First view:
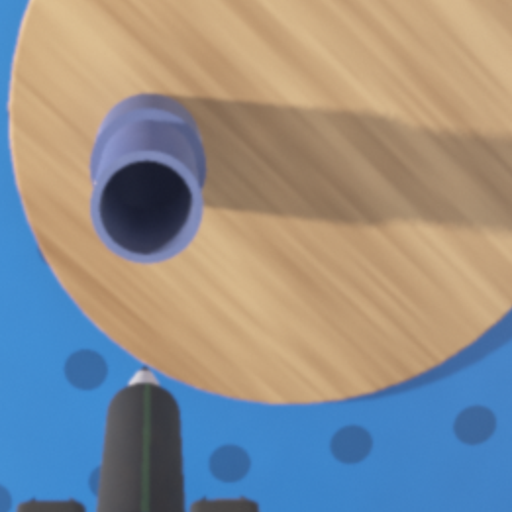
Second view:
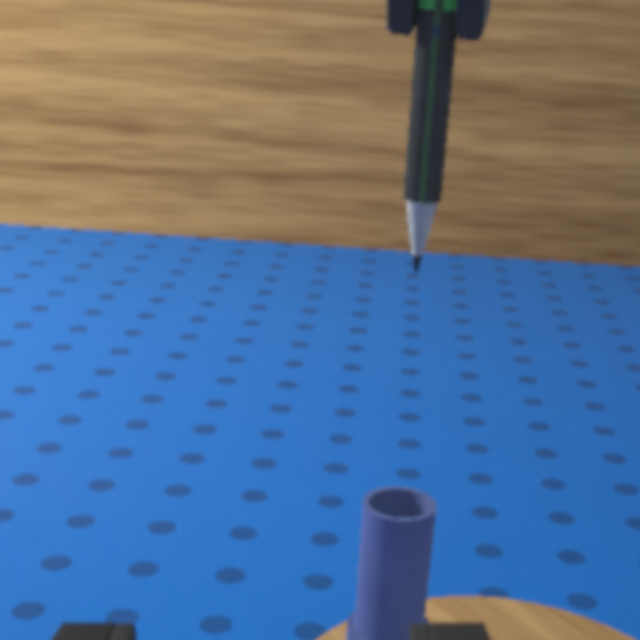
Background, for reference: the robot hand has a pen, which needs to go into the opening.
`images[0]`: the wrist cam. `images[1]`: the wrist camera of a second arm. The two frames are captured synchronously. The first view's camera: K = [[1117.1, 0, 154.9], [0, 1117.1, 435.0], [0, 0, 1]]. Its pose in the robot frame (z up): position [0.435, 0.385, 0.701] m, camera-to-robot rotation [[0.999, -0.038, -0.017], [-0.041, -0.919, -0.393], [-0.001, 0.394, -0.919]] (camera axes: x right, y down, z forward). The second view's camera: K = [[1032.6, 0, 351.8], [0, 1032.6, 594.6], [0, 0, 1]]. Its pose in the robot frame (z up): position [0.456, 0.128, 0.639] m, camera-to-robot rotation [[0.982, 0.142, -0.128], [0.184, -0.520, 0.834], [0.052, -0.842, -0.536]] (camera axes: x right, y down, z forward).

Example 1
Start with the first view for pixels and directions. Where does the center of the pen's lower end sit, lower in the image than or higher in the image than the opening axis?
Lower

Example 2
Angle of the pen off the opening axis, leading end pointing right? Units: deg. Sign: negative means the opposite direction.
0

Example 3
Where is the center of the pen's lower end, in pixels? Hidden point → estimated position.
(144, 369)

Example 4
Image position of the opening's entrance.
(146, 208)

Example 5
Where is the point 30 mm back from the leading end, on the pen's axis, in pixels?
(141, 483)

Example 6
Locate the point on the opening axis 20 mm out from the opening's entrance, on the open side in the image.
(145, 237)

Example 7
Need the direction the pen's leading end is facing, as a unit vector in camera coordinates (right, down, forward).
[0.00, -0.39, 0.92]

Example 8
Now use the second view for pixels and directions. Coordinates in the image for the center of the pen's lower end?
(416, 272)

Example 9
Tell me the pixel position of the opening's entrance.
(399, 503)

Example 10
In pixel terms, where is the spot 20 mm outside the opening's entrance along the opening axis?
(406, 425)

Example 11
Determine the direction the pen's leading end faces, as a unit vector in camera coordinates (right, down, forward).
[-0.05, 0.84, 0.54]

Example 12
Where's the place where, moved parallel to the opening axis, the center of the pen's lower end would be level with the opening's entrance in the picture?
(395, 515)

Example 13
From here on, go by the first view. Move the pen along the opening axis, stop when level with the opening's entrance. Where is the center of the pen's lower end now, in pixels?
(148, 249)
